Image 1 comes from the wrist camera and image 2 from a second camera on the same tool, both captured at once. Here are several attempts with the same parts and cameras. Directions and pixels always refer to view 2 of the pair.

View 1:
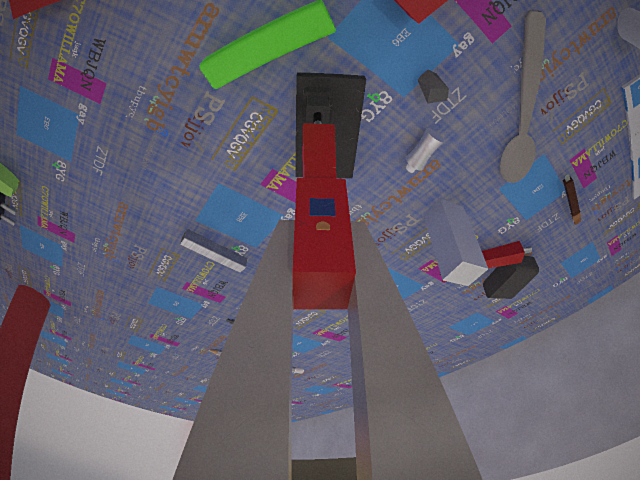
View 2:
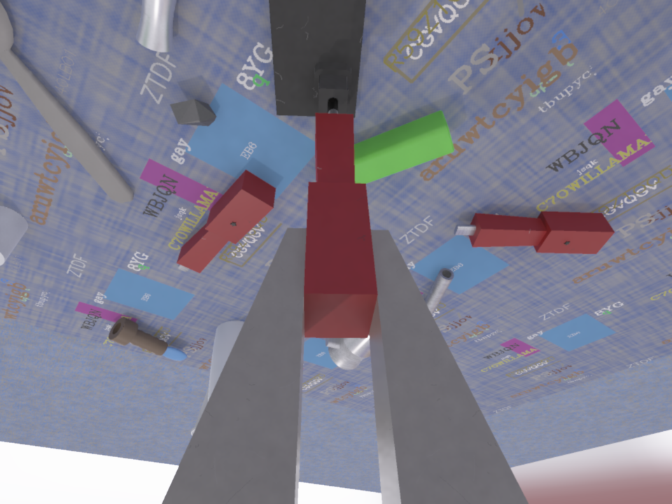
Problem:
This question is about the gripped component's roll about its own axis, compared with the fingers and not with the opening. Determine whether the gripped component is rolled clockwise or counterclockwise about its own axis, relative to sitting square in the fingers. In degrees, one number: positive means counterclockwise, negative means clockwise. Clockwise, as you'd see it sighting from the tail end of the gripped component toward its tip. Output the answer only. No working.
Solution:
0
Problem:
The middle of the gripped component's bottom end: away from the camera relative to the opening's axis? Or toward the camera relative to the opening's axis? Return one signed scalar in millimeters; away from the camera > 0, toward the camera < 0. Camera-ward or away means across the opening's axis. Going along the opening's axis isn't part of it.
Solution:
0
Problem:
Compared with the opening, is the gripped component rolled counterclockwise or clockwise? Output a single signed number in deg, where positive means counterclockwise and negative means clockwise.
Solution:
0
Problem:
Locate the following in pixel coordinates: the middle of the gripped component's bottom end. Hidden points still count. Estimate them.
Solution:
[333, 117]
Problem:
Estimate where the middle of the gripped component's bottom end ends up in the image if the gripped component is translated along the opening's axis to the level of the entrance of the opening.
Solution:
[332, 107]
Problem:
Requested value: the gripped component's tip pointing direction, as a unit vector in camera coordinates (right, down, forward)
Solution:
[-0.02, -0.75, 0.66]

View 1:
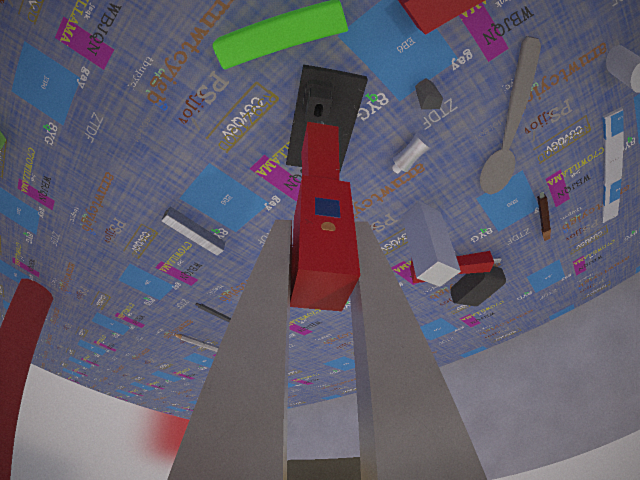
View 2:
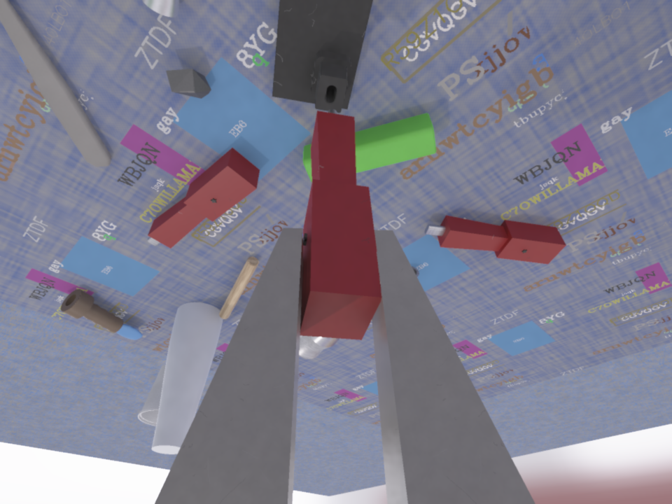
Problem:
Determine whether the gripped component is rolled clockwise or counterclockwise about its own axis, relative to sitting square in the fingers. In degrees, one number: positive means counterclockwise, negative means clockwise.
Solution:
-8
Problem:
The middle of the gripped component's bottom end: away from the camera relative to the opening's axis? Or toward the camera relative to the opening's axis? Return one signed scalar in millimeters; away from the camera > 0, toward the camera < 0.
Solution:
0
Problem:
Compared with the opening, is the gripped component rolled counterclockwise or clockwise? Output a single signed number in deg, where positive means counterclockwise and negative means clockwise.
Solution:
0
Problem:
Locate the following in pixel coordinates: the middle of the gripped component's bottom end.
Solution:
[331, 117]
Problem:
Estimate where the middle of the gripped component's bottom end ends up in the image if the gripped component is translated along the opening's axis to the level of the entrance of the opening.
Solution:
[330, 94]
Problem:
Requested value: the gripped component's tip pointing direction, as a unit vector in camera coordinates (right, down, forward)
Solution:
[-0.03, -0.75, 0.66]

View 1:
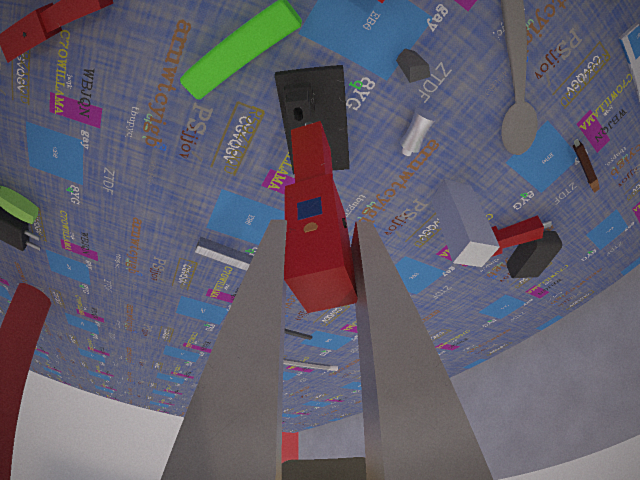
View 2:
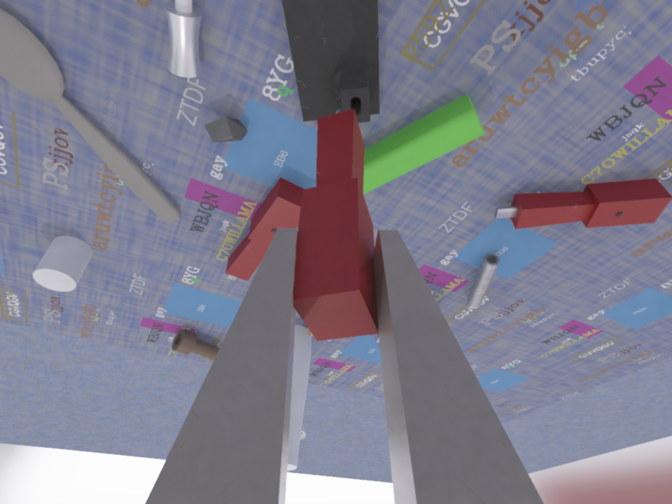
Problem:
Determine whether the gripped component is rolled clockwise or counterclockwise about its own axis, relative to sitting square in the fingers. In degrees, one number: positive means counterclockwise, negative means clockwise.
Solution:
20
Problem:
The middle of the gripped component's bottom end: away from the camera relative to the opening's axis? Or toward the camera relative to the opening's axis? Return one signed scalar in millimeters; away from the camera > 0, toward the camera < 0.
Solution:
-2
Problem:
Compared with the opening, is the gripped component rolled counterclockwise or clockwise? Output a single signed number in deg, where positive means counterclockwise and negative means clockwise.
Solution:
11
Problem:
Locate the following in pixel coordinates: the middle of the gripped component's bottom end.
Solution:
[342, 116]
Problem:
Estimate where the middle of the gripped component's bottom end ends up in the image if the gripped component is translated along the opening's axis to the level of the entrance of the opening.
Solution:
[341, 102]
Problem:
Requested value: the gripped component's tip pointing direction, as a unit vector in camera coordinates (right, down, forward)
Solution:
[0.03, -0.76, 0.65]

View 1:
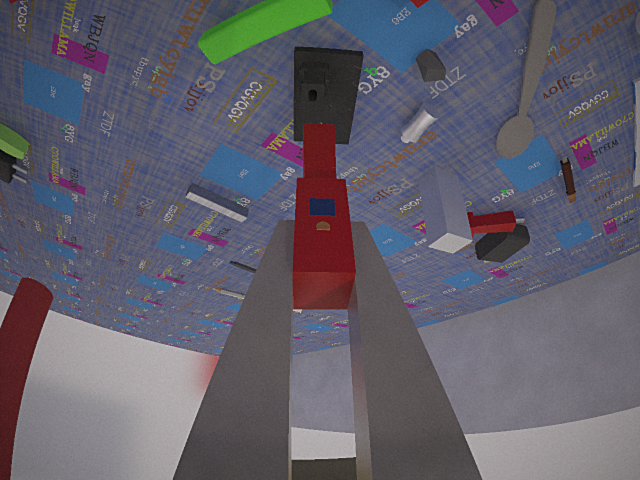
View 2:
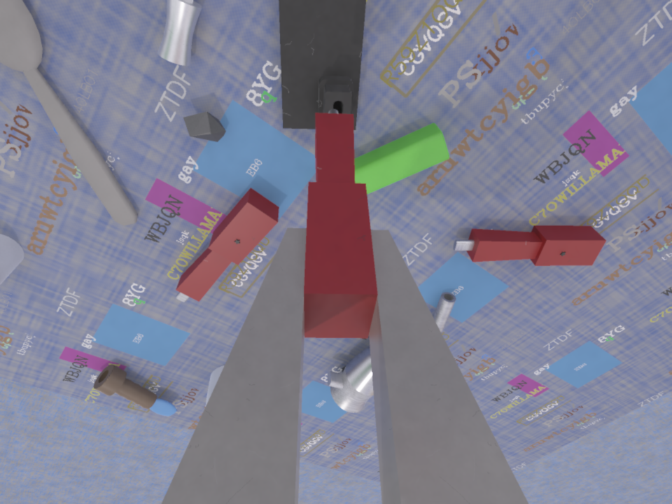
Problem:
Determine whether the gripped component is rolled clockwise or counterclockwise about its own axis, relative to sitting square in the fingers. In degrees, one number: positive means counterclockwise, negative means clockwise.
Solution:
0
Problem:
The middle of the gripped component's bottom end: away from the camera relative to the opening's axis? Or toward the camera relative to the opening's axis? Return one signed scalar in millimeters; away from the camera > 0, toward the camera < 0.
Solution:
-4
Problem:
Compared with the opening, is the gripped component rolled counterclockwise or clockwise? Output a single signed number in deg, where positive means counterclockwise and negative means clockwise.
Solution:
0
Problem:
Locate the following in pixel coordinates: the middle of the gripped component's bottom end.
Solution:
[333, 117]
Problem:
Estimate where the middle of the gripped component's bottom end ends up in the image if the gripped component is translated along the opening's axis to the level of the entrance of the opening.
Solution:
[329, 101]
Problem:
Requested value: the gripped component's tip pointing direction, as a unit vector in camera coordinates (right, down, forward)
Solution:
[-0.02, -0.75, 0.66]

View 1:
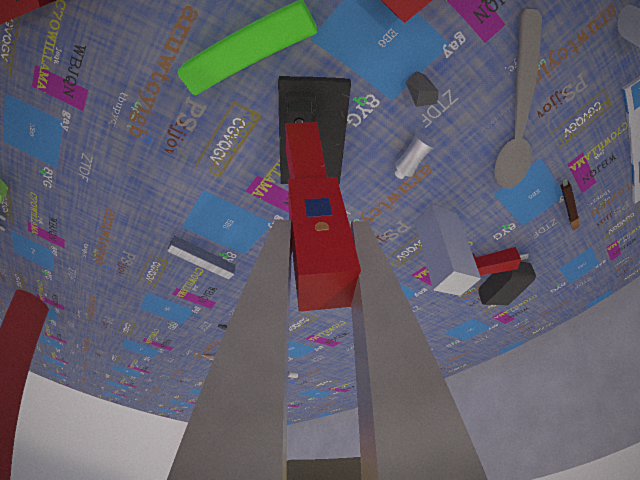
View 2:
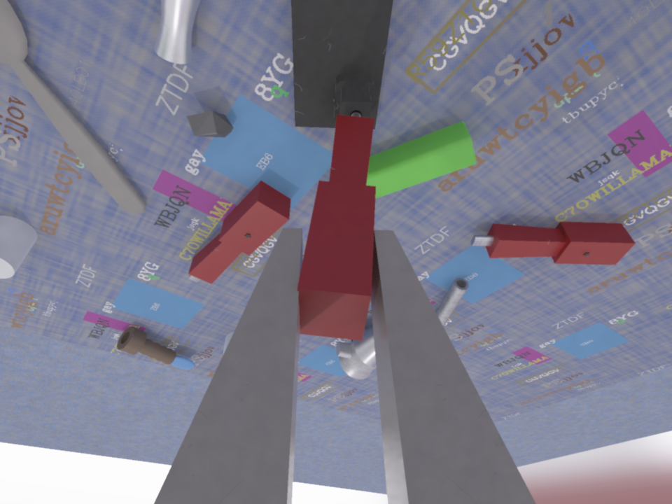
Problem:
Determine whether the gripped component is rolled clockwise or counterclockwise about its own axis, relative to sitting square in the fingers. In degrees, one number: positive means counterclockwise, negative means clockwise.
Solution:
0
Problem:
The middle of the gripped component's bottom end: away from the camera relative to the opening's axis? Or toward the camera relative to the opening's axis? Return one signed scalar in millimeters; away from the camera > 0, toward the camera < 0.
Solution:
0
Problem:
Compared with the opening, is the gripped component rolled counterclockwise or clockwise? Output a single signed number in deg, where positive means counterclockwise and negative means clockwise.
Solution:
0
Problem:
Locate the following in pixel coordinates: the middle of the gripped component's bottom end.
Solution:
[355, 120]
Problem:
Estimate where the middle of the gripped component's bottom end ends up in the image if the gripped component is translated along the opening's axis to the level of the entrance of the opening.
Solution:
[355, 120]
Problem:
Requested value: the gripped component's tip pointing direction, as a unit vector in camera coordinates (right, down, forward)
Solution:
[0.10, -0.74, 0.67]

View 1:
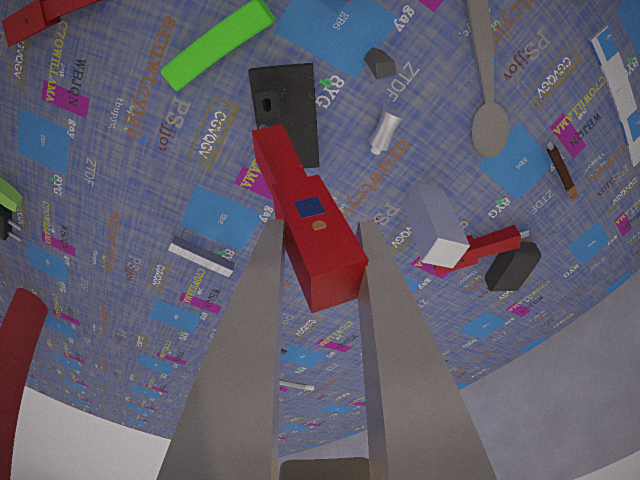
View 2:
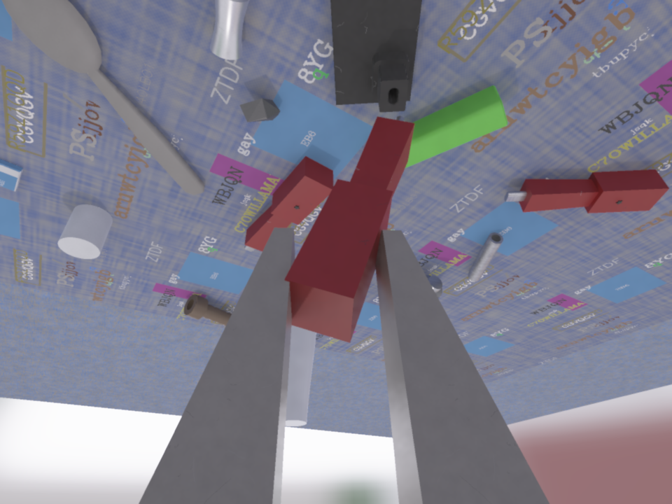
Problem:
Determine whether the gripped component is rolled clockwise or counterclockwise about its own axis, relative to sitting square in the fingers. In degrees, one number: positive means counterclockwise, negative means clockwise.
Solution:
2
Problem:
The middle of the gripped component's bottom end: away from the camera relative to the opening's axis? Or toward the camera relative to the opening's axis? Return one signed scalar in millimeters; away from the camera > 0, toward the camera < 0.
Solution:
-4
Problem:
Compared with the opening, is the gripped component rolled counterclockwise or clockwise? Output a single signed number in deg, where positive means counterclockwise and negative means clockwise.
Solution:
-3
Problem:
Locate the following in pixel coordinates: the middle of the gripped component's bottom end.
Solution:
[399, 124]
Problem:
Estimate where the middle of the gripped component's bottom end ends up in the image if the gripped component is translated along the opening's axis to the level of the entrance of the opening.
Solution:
[392, 88]
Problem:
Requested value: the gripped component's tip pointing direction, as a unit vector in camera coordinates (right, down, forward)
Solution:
[0.32, -0.71, 0.63]
